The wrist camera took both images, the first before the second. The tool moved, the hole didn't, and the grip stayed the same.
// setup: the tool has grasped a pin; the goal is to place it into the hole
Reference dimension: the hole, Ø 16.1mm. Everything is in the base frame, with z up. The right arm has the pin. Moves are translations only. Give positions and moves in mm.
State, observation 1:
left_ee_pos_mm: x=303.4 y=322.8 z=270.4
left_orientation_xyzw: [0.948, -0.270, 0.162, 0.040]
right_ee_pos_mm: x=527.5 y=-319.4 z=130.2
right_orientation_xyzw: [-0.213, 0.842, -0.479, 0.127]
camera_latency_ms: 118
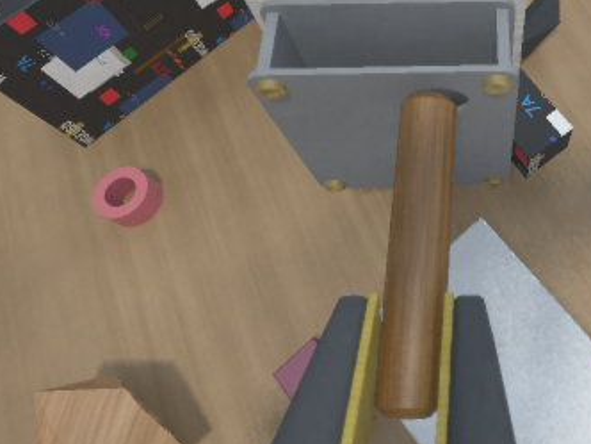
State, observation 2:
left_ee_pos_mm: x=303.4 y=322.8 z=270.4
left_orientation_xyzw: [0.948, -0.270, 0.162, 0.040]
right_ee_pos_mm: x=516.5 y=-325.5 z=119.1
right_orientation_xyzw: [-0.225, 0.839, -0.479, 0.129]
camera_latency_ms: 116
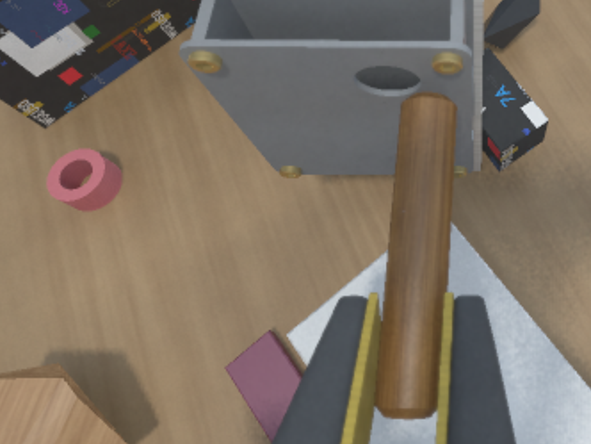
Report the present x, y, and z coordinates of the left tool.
x=303.4 y=322.8 z=270.4
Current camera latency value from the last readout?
116 ms
